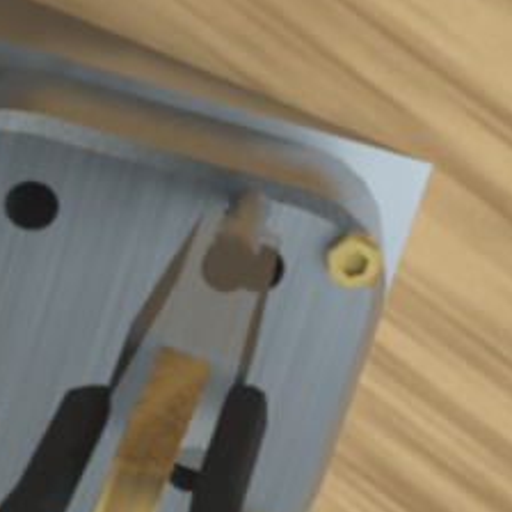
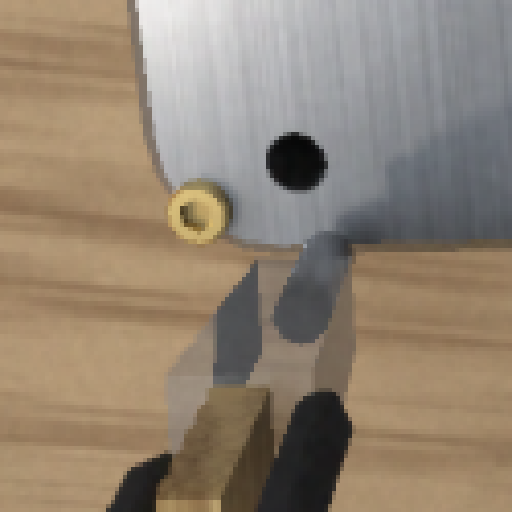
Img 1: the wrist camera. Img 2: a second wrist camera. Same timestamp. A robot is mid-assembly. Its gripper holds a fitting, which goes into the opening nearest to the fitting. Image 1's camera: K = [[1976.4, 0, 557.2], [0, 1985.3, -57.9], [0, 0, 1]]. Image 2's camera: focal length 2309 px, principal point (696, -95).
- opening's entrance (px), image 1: (258, 268)
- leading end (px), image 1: (250, 209)
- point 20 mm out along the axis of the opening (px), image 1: (249, 351)
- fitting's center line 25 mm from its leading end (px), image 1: (206, 312)
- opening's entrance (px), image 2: (296, 162)
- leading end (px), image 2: (328, 256)
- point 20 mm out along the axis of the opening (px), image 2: (233, 244)
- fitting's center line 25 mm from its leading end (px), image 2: (282, 359)
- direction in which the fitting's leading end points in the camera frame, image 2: [0.00, -0.19, 0.98]
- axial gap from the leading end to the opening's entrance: 3.5 mm
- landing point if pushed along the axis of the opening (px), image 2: (338, 241)
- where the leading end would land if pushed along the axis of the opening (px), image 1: (251, 196)

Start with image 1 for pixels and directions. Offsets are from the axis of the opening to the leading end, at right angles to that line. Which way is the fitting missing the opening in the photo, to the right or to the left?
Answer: It's missing it to the left.

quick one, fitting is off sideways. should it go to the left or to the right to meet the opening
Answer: to the right

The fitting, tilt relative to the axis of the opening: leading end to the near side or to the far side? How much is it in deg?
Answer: 1° to the near side

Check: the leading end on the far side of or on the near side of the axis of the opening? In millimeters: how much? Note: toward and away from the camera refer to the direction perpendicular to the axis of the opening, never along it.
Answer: 8.4 mm to the near side

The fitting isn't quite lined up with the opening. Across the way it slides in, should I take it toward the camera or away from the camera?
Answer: away

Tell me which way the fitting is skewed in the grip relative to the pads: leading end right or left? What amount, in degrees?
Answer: 1° right

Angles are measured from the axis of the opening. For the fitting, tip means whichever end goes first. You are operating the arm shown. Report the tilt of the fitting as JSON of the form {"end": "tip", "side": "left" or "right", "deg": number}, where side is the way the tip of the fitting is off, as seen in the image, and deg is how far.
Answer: {"end": "tip", "side": "right", "deg": 7}

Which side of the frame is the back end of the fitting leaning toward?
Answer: Left

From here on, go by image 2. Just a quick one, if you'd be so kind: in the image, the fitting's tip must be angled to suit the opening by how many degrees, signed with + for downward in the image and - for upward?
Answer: -3°

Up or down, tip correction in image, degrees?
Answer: Up 3°
